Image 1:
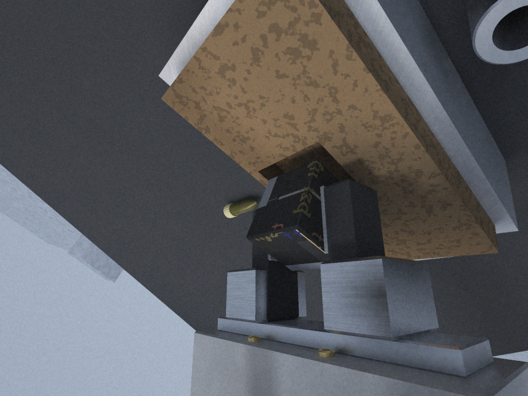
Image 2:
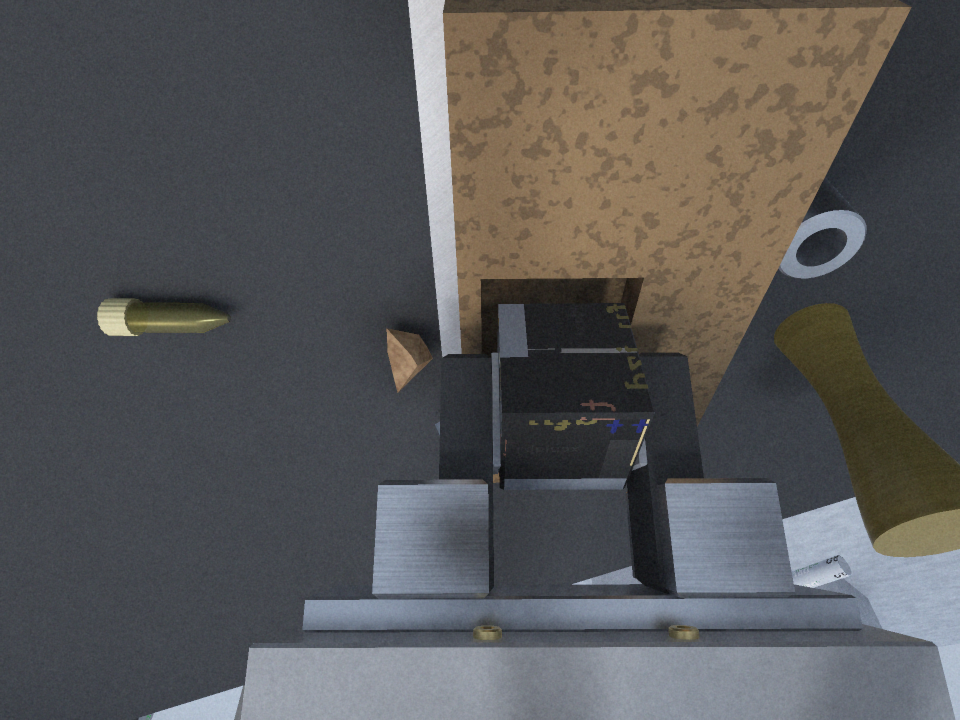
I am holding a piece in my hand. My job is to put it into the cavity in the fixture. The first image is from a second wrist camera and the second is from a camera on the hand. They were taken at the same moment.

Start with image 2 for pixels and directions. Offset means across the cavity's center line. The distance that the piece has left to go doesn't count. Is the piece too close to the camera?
No.
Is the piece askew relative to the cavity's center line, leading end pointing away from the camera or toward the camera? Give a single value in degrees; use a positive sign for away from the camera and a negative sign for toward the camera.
0
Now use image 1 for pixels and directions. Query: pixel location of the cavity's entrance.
(311, 183)
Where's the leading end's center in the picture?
(313, 188)
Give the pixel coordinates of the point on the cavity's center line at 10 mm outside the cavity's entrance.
(306, 201)
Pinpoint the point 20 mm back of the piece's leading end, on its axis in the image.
(301, 226)
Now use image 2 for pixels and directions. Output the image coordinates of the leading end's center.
(554, 344)
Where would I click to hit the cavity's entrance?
(554, 336)
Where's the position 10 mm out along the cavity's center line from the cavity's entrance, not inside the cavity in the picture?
(558, 366)
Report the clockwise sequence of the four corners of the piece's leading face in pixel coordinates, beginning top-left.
(502, 304), (618, 303), (599, 378), (500, 379)
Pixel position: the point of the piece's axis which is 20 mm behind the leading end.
(563, 410)
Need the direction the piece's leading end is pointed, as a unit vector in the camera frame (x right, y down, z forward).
[0.00, -0.74, 0.67]
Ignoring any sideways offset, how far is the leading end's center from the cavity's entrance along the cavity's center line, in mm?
1 mm
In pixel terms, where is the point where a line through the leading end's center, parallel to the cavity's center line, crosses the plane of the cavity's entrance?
(554, 339)
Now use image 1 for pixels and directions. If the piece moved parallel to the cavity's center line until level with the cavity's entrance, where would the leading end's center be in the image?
(313, 185)
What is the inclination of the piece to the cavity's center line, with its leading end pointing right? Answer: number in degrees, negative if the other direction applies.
0
